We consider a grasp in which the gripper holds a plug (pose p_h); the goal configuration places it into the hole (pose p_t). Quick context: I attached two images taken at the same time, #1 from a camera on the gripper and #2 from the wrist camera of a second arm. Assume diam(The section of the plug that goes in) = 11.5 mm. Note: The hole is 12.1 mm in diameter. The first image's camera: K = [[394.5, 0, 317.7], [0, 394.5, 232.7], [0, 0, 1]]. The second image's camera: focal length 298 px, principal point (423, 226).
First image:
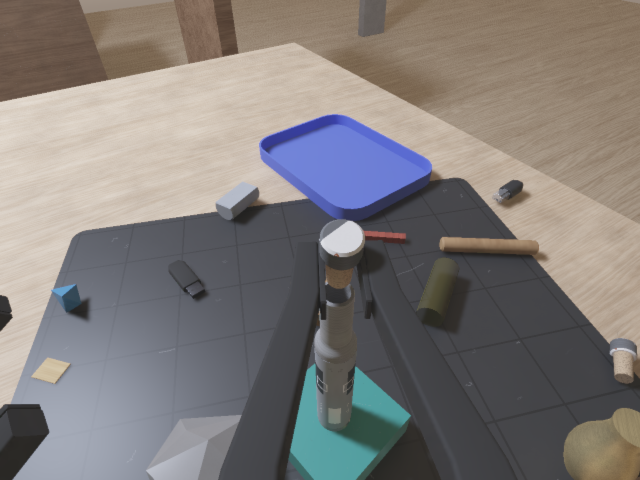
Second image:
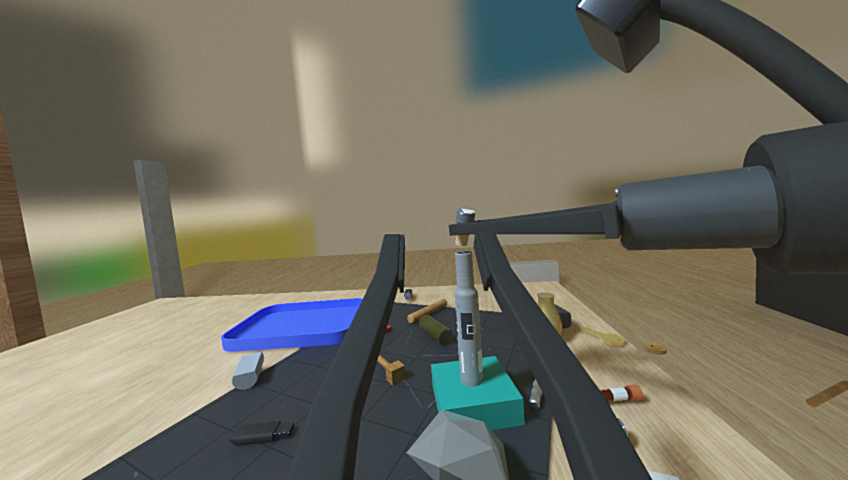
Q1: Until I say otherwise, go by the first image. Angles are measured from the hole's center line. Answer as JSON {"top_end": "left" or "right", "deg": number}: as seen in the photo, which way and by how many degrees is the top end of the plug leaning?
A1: {"top_end": "right", "deg": 2}
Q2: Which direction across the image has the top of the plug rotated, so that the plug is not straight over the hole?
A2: Right
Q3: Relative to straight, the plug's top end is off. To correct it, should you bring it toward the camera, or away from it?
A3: away
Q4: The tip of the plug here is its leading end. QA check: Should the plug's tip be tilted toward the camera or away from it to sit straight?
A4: The tip should be tilted 13° toward the camera.
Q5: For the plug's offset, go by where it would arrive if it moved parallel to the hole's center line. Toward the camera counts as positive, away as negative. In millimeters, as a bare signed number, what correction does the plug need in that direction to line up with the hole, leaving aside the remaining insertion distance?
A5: 2.2
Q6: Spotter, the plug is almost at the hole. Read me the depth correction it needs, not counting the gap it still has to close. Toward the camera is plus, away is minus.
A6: +2.2 mm
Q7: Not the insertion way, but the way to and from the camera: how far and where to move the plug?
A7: 2.2 mm closer to the camera
